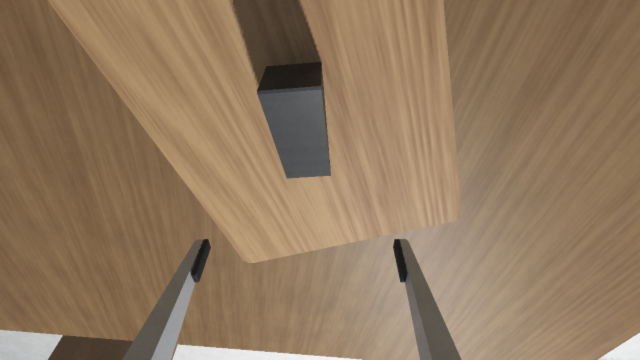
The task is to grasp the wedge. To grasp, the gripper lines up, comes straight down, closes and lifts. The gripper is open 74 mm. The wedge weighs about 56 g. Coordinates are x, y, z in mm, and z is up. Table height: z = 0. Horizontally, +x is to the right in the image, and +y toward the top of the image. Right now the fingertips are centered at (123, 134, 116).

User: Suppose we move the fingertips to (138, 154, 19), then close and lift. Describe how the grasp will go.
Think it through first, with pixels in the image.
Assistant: Open fingertips: (272, 95) and (396, 93)
Their height above the table: 19 mm
Way in: a finger hits the wedge at (265, 103).
Answer: A finger hits the wedge on the way in.
